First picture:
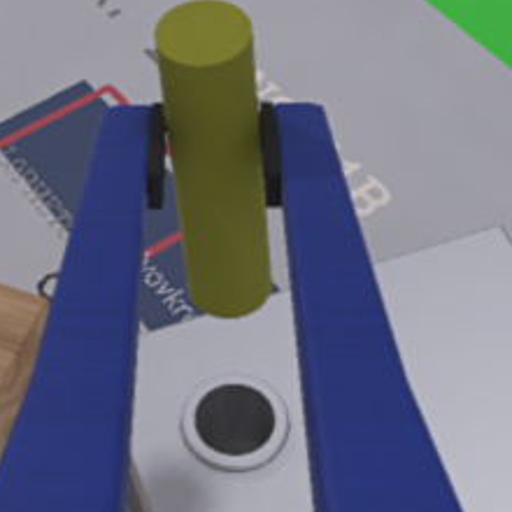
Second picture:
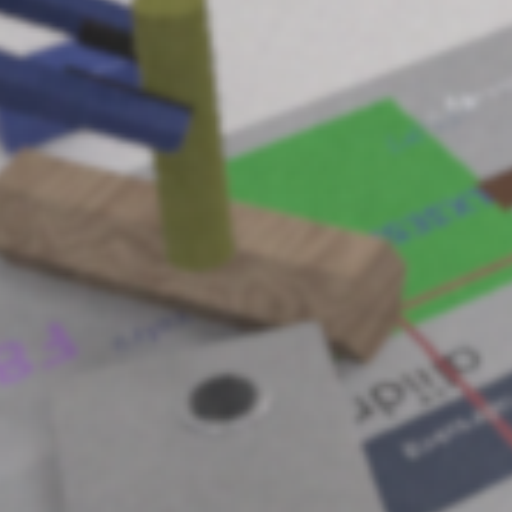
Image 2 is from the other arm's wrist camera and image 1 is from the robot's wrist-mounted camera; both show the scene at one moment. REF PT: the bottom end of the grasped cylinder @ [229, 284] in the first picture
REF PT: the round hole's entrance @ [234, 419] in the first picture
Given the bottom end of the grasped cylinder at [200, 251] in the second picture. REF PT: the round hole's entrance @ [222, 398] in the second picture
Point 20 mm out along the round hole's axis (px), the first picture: [232, 337]
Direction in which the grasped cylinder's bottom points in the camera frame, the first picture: [0.10, 0.76, 0.64]
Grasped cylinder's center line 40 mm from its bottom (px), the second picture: [172, 26]
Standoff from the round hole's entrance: 30.9 mm
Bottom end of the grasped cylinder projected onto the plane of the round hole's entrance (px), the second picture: [226, 397]
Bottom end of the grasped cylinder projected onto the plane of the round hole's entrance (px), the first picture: [233, 414]
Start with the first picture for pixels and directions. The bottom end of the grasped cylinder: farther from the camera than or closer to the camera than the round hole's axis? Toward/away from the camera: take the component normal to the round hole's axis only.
Farther
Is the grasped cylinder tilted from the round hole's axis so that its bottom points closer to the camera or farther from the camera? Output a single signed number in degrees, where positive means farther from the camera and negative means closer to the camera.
-2.0
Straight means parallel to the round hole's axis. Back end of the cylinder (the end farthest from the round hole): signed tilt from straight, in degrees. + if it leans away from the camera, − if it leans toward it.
2.0°
